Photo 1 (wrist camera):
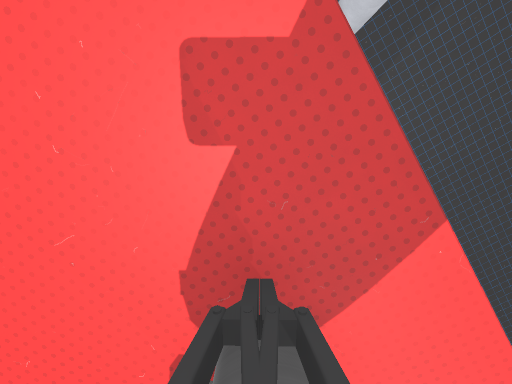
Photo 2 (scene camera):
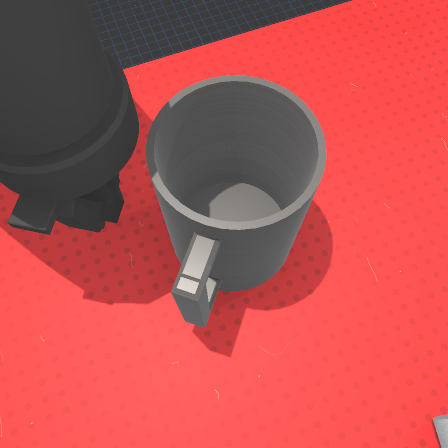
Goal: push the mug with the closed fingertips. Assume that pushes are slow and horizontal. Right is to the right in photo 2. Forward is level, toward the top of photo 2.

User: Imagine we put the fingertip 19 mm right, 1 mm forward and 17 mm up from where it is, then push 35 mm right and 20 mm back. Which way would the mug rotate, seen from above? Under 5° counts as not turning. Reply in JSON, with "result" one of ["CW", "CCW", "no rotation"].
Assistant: {"result": "CCW"}
